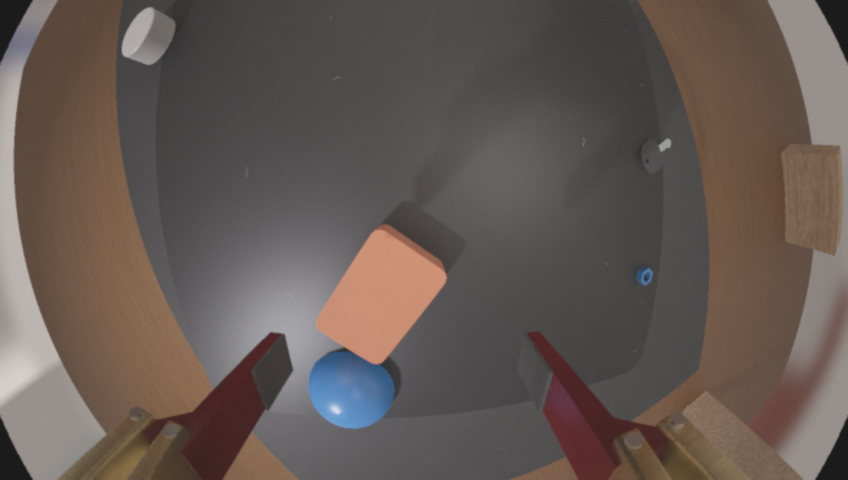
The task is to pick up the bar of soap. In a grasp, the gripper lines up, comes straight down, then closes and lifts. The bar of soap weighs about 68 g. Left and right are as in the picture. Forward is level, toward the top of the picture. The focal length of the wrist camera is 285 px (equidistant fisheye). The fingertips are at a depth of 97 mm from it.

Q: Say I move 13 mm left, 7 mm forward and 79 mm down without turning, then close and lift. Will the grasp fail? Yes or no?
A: No

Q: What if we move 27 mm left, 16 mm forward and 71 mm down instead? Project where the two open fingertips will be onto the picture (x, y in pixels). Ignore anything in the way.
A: (292, 263) and (436, 263)

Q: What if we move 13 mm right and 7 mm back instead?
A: (324, 370) and (547, 363)

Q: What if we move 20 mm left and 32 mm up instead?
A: (205, 392) and (487, 417)

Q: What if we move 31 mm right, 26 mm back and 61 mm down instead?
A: (386, 337) and (529, 330)

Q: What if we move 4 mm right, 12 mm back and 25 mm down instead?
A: (320, 347) and (506, 345)

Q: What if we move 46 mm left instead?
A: (203, 338) and (396, 357)

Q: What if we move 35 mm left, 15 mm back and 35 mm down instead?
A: (262, 335) and (424, 342)

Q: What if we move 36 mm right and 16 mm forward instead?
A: (376, 321) and (604, 307)
